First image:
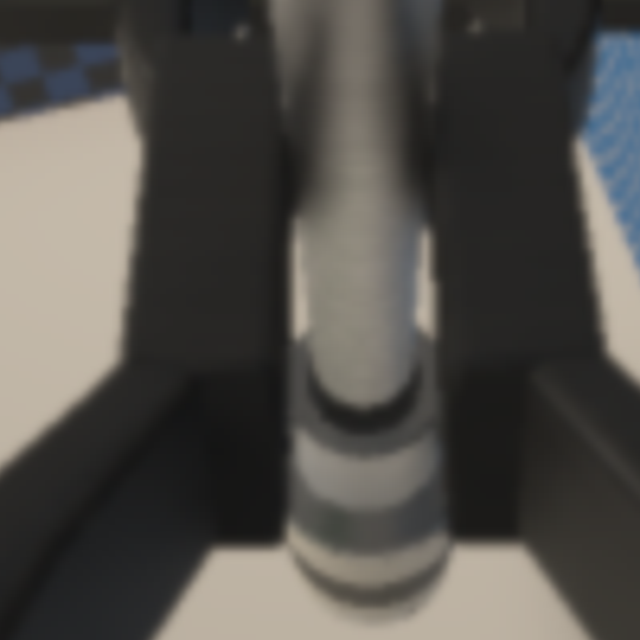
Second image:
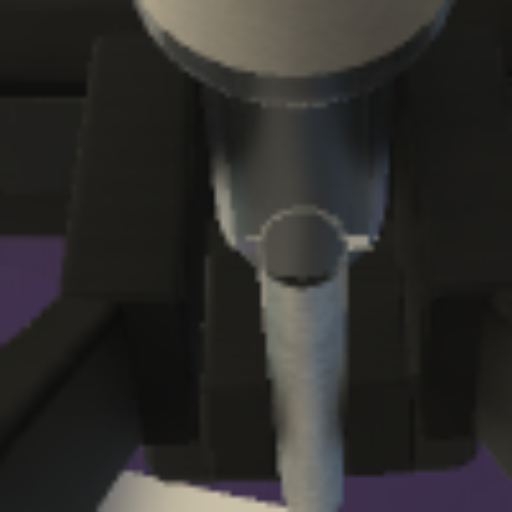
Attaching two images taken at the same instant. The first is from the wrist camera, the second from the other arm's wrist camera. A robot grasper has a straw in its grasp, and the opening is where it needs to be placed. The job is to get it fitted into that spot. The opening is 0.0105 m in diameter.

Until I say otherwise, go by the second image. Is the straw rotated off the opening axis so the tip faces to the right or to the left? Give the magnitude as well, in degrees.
0°
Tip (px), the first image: (363, 357)
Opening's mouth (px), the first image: (364, 380)
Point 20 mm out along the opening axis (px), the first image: (362, 328)
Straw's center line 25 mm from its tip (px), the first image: (361, 280)
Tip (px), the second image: (302, 247)
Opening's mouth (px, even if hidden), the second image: (301, 203)
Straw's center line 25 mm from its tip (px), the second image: (306, 340)
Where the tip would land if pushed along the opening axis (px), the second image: (300, 201)
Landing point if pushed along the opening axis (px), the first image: (364, 382)
